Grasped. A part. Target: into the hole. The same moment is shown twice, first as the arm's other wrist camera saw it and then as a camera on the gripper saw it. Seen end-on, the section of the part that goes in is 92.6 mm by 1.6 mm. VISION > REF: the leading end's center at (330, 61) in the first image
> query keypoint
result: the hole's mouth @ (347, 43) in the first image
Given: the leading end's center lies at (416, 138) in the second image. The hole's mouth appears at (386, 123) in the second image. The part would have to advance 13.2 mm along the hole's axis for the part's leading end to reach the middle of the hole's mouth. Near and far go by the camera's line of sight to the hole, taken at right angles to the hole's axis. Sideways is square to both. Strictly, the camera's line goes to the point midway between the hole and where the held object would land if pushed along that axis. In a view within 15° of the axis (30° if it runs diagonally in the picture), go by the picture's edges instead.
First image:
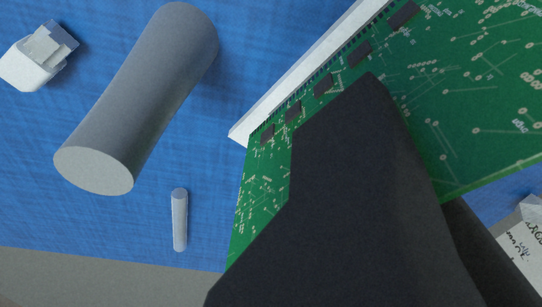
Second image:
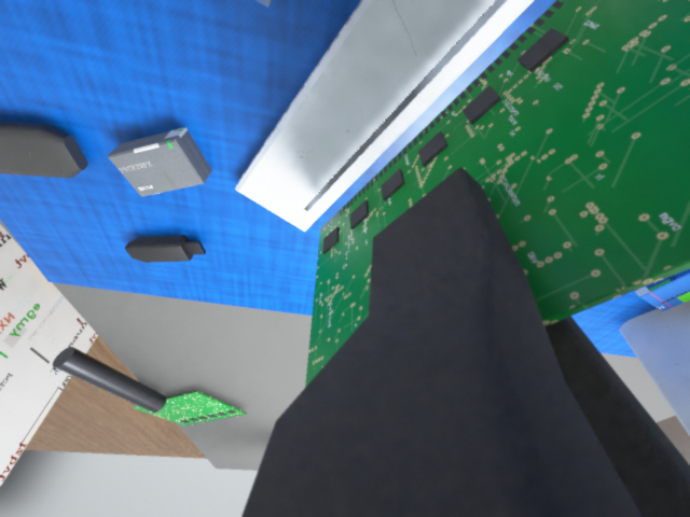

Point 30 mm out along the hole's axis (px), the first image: (362, 83)
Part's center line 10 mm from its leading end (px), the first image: (333, 75)
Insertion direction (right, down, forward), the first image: [0.04, -0.70, 0.71]
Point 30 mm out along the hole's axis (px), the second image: (394, 171)
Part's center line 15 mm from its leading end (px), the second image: (425, 165)
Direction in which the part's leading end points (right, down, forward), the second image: [0.00, -0.74, 0.68]
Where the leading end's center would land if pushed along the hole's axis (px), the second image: (411, 119)
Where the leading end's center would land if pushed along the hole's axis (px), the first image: (326, 45)
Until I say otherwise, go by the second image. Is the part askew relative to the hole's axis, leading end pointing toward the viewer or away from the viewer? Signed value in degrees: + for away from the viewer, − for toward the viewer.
-1
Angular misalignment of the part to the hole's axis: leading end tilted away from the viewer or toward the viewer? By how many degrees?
Toward, 1°
